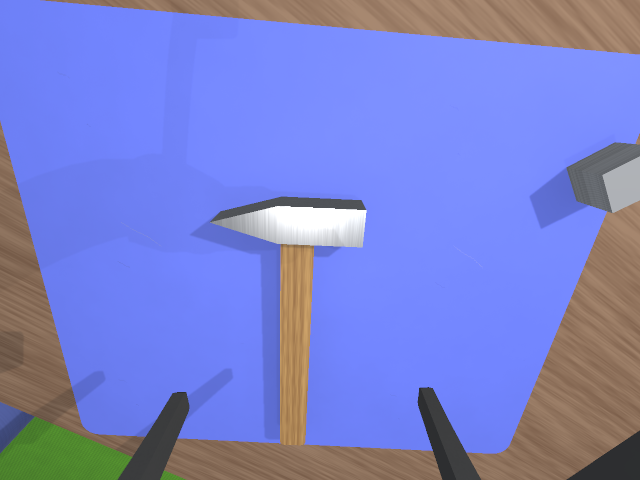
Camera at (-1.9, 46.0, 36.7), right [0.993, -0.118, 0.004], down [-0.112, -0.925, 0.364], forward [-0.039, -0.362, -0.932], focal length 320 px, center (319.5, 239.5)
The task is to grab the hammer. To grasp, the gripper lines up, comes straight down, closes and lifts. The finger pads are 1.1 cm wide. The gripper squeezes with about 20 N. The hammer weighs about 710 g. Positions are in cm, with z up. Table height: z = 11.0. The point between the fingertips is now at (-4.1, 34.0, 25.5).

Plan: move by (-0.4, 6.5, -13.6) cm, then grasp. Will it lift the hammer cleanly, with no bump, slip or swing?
No
